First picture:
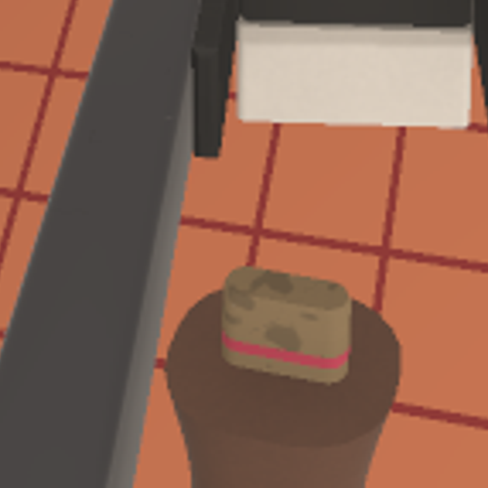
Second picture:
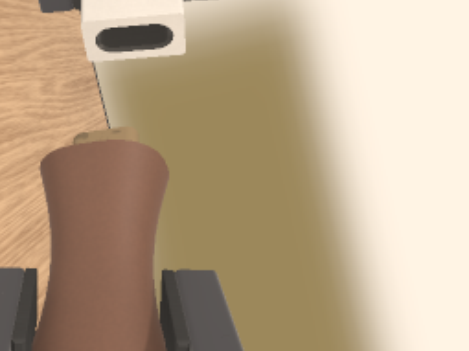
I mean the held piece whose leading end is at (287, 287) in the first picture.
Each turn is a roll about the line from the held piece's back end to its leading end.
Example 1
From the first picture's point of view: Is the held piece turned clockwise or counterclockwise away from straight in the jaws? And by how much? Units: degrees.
18° clockwise

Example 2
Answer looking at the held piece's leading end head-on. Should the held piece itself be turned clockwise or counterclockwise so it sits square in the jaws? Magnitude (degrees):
18° counterclockwise
